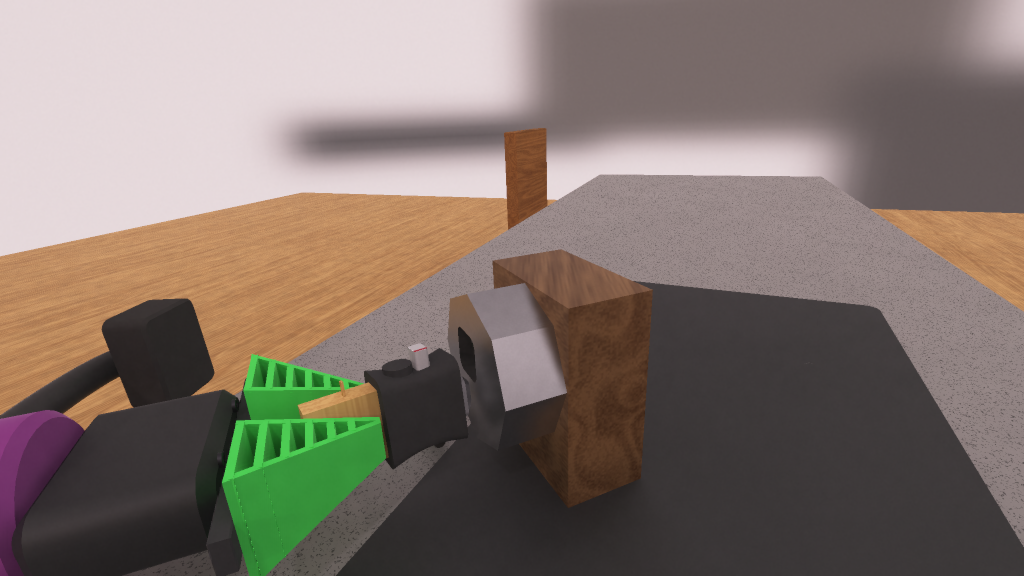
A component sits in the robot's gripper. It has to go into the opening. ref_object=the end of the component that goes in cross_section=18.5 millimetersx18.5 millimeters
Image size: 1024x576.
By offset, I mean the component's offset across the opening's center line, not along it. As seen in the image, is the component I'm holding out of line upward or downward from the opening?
downward
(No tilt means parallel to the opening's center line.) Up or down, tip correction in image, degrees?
Down 4.3°
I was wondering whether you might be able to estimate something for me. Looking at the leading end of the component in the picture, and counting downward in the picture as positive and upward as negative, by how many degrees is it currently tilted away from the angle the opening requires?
-4.3°
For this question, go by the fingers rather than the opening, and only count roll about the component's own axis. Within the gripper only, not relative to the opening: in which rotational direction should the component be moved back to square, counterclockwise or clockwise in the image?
Clockwise
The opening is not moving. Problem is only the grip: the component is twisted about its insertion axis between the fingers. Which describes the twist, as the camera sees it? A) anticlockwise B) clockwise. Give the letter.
A
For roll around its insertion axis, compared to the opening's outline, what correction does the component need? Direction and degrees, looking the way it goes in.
Clockwise 6.4°
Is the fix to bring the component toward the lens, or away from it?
Toward the lens, 8 mm.
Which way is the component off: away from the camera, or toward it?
away
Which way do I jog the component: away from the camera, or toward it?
toward
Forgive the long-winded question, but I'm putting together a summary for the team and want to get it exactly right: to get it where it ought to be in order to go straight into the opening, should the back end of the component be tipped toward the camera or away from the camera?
Away
